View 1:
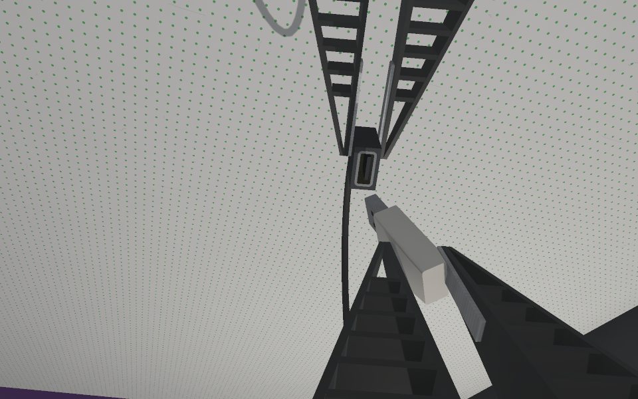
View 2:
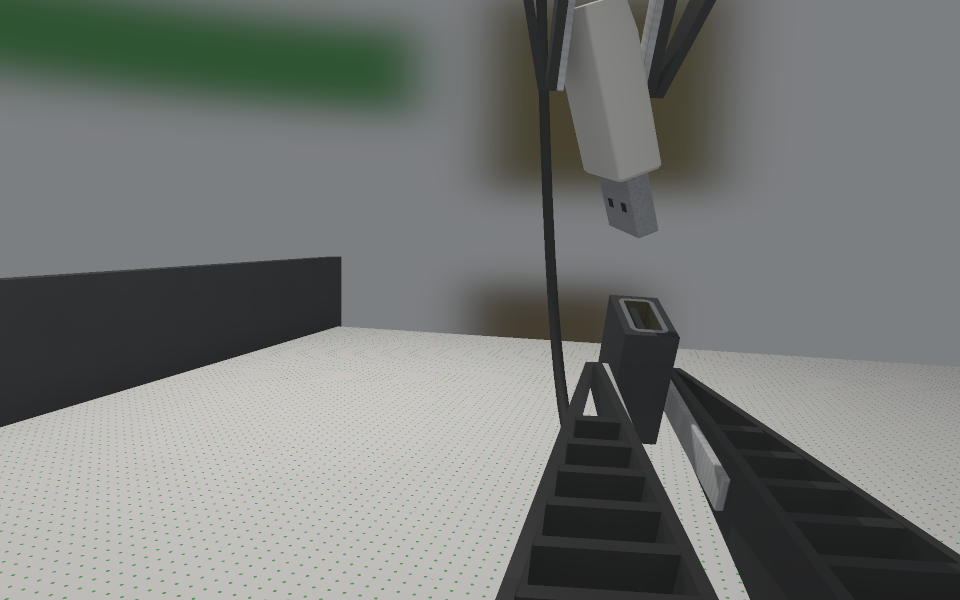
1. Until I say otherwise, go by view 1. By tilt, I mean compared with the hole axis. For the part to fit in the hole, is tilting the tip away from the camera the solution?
Yes

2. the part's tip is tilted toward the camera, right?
yes

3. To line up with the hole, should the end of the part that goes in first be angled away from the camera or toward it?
away

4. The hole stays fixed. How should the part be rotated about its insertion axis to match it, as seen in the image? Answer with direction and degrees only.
clockwise 18 degrees

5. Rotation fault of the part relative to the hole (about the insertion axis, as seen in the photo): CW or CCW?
CCW

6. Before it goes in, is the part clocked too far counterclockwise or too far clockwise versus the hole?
counterclockwise

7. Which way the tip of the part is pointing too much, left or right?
It points too much to the left.

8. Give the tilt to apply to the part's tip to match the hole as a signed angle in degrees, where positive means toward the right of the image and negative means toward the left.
+19°

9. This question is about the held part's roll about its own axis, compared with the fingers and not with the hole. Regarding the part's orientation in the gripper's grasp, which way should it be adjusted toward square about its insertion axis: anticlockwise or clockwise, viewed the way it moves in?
Clockwise

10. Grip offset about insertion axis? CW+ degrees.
-18°

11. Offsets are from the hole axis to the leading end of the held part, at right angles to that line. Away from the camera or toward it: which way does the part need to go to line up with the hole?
toward

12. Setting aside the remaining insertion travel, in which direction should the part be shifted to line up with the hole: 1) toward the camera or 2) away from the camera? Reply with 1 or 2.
1
